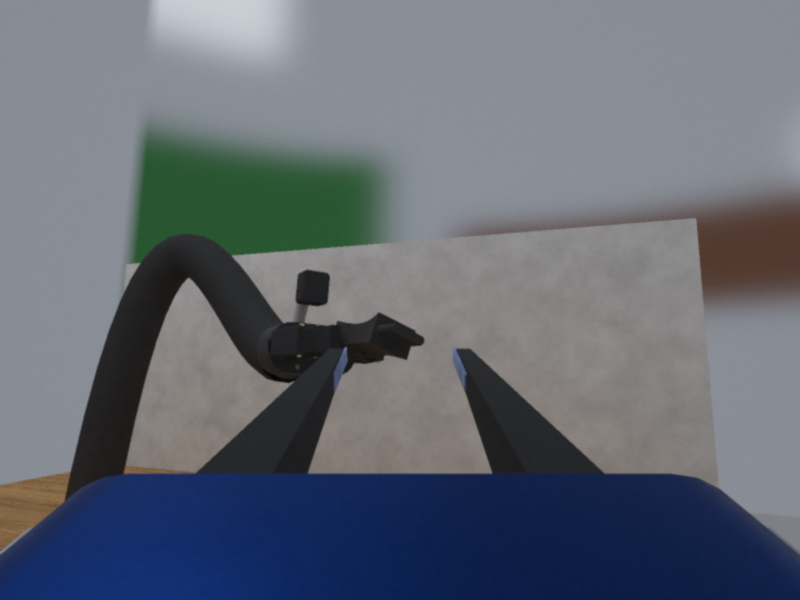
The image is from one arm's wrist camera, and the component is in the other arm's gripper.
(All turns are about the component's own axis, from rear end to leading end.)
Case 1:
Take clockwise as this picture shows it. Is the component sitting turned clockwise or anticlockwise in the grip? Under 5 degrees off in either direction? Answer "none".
Clockwise
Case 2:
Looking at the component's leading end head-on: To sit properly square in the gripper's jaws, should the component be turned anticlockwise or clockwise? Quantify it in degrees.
Anticlockwise, 17 degrees
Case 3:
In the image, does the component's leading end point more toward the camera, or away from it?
Toward
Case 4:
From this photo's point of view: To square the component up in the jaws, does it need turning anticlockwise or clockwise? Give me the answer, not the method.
Anticlockwise
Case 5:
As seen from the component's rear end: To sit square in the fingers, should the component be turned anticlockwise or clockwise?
Clockwise
